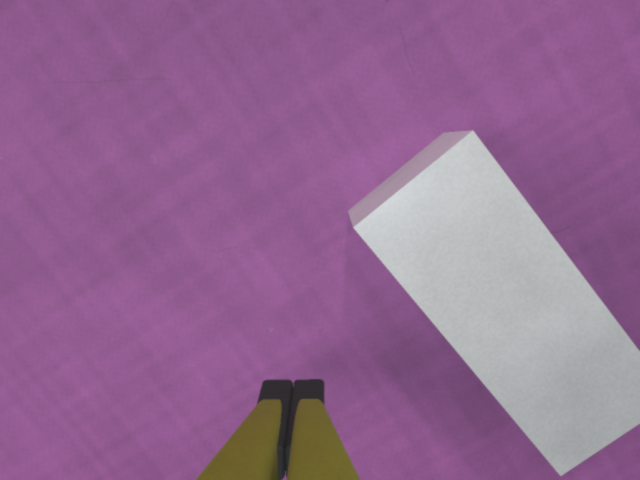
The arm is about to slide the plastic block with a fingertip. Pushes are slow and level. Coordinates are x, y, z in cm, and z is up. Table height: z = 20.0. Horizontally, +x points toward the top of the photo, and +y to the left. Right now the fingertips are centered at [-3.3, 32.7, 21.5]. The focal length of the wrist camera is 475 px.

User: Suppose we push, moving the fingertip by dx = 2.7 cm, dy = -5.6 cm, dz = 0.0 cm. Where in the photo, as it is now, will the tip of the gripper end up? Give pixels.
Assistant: [501, 301]

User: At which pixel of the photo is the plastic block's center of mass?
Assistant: [500, 298]

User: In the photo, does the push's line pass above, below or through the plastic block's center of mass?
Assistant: Through it

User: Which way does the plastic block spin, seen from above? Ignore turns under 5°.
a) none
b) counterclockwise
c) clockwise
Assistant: a
